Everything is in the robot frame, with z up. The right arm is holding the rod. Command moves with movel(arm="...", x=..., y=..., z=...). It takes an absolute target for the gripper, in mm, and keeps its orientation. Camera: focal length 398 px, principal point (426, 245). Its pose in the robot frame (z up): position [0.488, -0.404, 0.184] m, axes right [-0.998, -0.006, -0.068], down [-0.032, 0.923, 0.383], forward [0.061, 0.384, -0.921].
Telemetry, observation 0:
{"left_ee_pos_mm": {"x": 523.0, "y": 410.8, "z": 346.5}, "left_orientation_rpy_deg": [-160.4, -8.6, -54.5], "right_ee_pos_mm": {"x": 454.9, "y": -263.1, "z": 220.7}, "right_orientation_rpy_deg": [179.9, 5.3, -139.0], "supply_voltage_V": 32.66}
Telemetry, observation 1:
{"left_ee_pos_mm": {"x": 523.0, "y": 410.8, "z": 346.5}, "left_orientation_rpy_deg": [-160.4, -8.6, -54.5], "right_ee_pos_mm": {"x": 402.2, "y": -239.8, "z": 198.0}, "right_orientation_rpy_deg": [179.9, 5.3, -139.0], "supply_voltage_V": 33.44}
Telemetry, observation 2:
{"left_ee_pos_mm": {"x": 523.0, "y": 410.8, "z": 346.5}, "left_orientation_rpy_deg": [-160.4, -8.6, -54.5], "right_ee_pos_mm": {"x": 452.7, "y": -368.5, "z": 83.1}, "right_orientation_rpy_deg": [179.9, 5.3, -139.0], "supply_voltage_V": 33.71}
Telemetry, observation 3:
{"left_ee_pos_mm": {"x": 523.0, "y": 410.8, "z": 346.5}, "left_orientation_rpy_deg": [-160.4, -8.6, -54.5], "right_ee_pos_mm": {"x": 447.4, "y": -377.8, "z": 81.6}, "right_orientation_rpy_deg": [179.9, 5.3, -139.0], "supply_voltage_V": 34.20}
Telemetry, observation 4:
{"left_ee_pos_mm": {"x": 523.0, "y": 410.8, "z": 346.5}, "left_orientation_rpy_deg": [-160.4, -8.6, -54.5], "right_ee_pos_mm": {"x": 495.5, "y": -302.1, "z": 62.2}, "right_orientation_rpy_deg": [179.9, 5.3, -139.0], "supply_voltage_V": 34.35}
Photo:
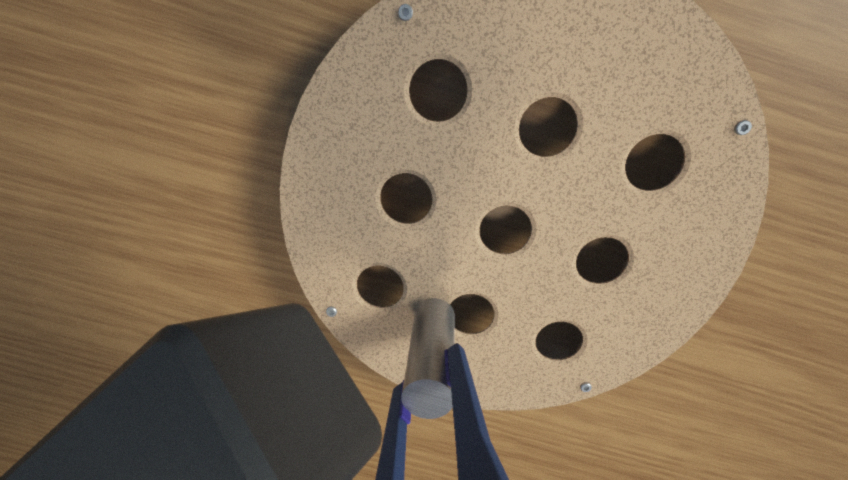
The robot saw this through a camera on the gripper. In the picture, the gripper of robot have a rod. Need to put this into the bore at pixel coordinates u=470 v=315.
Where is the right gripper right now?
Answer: {"x": 495.5, "y": -302.1, "z": 62.2}
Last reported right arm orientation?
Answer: [179.9, 5.3, -139.0]
